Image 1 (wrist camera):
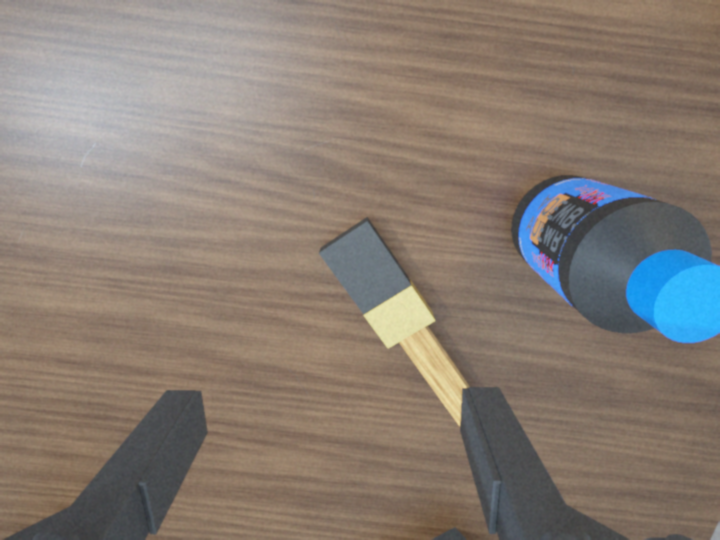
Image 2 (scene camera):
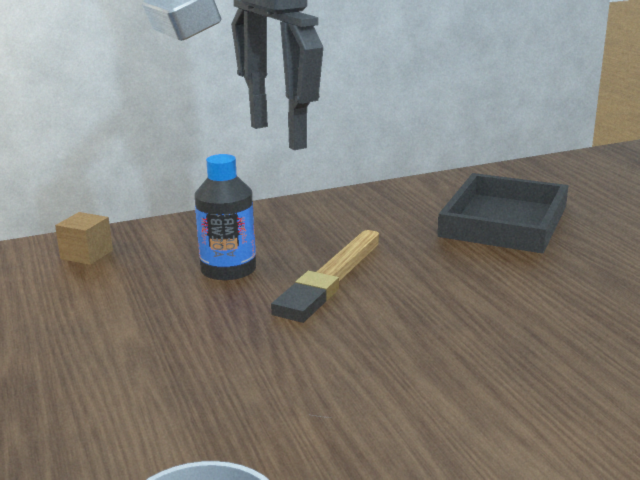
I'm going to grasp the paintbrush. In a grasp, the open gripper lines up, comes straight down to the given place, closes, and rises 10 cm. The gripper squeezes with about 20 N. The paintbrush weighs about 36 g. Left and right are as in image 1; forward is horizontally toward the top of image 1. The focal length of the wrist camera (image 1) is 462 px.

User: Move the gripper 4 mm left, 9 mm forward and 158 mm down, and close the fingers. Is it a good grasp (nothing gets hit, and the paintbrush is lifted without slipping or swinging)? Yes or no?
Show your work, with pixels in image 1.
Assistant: Open fingertips: (292, 222) and (401, 220)
Their height above the table: 9 mm
Way in: clear.
The fingers overlap it by 3 mm from their tips.
They meet a corner or a slope.
That's too steep for friction to hold.
Answer: No

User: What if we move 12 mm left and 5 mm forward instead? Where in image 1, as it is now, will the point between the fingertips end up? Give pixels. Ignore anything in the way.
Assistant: (281, 390)

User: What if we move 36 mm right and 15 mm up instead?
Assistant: (503, 458)
